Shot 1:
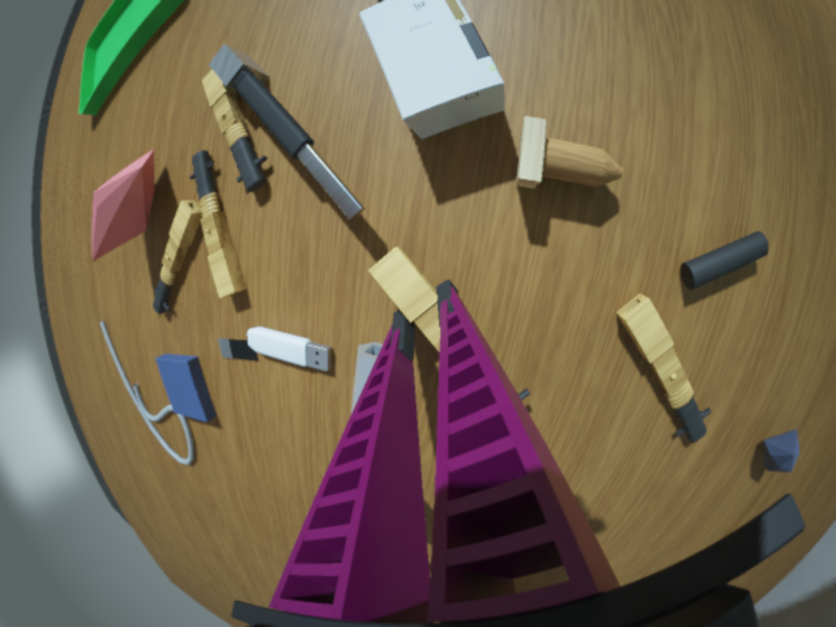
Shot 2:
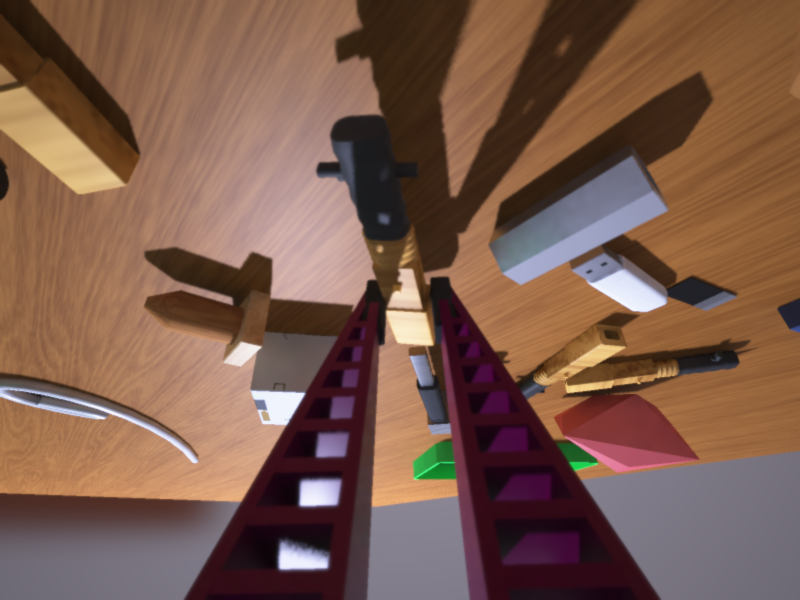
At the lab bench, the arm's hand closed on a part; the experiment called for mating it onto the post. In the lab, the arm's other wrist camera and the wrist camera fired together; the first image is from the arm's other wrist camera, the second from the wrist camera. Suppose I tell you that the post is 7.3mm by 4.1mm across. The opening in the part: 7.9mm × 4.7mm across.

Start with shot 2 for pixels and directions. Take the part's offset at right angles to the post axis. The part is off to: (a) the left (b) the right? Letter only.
b
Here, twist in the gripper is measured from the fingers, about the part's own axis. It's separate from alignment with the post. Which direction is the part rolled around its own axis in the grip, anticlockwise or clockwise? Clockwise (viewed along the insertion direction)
Clockwise
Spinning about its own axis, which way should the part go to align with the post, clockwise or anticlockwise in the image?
It should go anticlockwise.
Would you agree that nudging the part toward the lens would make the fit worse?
Yes
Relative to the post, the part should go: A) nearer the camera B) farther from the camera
B
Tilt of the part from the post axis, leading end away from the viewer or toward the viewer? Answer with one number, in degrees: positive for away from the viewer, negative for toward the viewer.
0
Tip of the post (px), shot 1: [357, 214]
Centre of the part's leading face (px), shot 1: [384, 259]
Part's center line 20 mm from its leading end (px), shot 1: [418, 300]
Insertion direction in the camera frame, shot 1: [-0.63, -0.77, -0.05]
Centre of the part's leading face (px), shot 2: [417, 331]
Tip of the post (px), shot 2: [417, 351]
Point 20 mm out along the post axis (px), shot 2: [410, 329]
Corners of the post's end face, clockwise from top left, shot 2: [408, 347], [425, 345], [426, 354], [408, 356]
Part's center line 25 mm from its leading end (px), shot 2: [406, 296]
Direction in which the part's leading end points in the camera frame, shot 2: [0.17, 0.52, 0.84]
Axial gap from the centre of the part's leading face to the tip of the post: 20 mm
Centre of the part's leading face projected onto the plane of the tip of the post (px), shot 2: [423, 353]
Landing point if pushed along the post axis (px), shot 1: [351, 218]
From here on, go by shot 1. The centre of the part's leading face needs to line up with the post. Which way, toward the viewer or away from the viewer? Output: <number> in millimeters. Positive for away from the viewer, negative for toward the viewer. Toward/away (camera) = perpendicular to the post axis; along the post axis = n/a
1
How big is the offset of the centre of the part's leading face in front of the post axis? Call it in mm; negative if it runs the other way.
1
